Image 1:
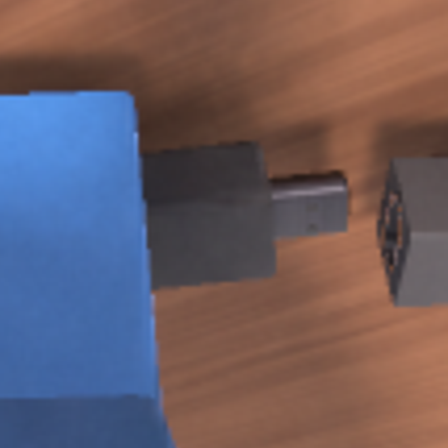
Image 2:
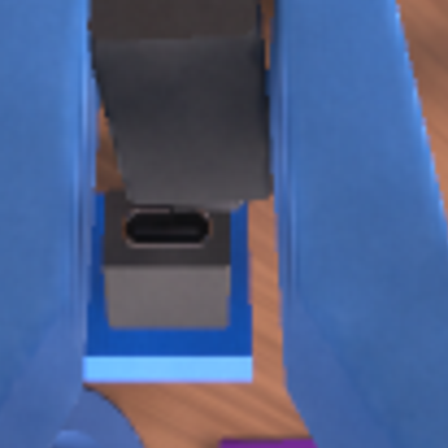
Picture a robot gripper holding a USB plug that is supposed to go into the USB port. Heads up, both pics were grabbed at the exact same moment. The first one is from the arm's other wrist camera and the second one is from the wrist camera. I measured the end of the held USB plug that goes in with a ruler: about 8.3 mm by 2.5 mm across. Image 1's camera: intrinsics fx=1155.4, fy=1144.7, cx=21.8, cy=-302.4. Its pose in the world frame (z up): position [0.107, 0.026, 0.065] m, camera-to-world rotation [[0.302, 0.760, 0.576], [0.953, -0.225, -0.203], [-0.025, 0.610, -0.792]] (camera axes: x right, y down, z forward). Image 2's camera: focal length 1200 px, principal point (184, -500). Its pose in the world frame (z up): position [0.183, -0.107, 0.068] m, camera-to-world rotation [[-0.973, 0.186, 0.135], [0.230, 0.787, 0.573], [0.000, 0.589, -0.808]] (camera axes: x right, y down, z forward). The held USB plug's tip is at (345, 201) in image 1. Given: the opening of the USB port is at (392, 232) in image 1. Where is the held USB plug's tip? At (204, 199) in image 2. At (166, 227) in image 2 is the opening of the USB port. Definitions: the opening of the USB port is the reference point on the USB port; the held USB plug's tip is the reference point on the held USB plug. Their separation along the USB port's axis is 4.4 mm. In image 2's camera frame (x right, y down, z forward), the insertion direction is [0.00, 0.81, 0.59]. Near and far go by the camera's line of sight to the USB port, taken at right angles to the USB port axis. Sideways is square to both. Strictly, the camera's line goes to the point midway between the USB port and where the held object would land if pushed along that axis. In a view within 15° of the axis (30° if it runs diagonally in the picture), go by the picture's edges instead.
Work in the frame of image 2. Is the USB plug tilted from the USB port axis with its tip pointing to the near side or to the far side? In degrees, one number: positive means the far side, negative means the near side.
3
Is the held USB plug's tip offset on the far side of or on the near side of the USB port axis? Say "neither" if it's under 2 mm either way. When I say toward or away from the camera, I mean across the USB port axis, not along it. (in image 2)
neither
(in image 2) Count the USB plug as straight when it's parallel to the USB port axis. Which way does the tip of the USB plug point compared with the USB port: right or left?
Right
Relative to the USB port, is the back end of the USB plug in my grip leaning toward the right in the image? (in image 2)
No
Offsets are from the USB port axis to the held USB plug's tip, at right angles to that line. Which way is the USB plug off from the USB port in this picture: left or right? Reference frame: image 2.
right
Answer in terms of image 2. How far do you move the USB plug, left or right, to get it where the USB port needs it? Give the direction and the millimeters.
4.0 mm left
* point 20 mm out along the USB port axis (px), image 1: (173, 235)
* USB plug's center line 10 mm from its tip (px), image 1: (235, 213)
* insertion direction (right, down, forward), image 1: [1.00, -0.05, -0.07]
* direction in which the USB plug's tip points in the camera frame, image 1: [0.99, -0.14, -0.07]
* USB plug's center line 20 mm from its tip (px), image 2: (190, 112)
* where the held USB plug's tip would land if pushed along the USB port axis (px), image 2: (204, 218)
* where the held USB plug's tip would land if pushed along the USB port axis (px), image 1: (395, 200)
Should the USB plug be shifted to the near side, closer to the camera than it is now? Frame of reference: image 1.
No
